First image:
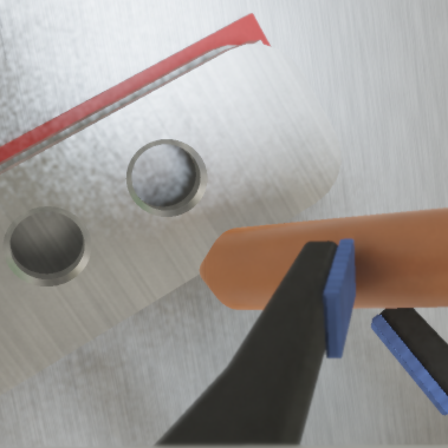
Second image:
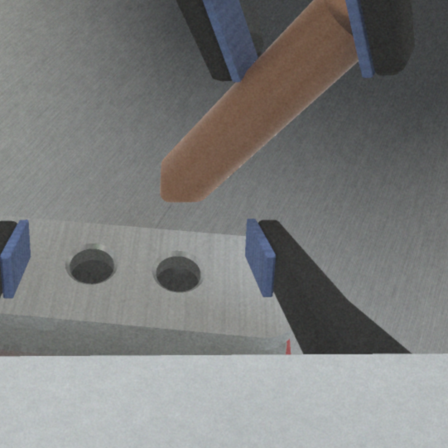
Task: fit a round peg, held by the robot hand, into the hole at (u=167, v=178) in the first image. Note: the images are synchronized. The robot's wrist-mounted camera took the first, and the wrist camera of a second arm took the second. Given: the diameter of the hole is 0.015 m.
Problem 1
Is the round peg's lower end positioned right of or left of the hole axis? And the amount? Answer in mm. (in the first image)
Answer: 0 mm
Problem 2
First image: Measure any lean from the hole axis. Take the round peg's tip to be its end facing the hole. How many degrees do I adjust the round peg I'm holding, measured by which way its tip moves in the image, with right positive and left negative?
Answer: 28°
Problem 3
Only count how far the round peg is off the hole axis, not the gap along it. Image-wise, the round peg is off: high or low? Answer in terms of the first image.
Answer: Low
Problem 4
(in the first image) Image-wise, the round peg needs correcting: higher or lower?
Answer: Higher
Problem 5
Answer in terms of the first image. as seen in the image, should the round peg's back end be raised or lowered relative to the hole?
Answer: it should be lowered.
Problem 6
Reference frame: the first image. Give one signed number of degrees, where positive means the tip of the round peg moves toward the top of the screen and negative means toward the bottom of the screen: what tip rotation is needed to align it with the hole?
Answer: 10
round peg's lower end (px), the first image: (209,270)
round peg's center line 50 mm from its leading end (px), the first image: (418,258)
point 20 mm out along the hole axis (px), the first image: (181,189)
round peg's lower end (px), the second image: (166,195)
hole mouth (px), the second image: (178,271)
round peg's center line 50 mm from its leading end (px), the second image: (293,72)
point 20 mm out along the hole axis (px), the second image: (182,230)
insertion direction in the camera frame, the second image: [-0.02, 0.68, 0.73]
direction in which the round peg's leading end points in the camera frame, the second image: [-0.50, 0.50, 0.71]
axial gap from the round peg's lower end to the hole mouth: 46 mm
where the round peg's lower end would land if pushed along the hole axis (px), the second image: (160,296)
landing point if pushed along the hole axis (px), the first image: (172,230)
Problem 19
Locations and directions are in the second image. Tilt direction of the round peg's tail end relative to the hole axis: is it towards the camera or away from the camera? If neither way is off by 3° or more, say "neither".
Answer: towards
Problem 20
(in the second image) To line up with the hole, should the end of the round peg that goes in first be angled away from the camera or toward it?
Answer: toward
